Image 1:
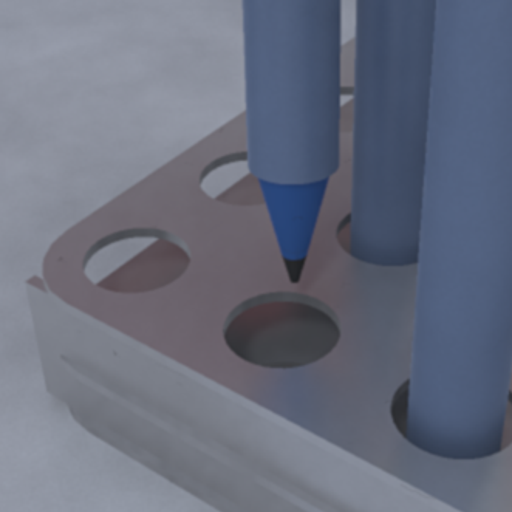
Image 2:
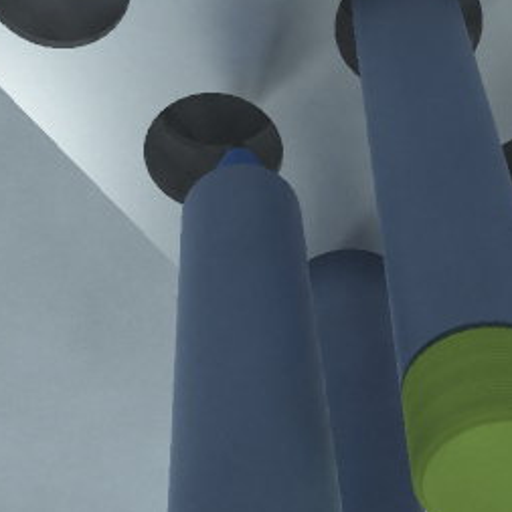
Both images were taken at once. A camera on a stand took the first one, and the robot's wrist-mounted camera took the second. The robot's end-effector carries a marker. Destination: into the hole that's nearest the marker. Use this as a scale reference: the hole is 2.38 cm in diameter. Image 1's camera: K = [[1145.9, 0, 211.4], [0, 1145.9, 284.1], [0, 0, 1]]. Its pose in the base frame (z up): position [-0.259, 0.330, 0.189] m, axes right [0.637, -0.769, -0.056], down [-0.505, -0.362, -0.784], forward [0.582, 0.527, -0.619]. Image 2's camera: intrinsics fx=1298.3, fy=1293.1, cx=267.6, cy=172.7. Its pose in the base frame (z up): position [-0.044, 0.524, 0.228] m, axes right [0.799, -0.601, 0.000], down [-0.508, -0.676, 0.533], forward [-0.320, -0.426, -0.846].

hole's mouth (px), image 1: [281, 328]
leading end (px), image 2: [238, 146]
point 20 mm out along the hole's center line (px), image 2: [208, 219]
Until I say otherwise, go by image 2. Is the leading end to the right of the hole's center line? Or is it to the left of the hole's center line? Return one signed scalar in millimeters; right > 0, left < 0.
4.1
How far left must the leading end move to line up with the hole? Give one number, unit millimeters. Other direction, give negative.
4.1
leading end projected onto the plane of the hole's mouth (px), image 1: [295, 307]
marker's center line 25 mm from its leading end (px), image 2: [241, 214]
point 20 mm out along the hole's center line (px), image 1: [280, 248]
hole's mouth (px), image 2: [213, 153]
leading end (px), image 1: [294, 281]
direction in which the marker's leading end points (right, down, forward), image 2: [-0.04, -0.42, 0.91]
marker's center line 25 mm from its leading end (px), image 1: [293, 168]
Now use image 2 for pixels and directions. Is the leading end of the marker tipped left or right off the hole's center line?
left
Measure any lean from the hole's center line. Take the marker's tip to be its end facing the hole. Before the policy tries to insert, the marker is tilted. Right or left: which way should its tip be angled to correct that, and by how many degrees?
Right, 2 degrees
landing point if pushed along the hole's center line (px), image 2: [239, 125]
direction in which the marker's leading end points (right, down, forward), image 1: [0.05, 0.86, 0.51]
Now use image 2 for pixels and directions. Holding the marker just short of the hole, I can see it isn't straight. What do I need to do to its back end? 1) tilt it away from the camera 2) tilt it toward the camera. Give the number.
1
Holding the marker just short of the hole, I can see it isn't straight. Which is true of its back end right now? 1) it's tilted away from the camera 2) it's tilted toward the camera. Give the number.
2
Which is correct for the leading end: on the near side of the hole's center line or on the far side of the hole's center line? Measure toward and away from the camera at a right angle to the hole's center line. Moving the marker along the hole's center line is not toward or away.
near side
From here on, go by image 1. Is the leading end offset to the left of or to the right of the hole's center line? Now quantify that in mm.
2.8 mm right
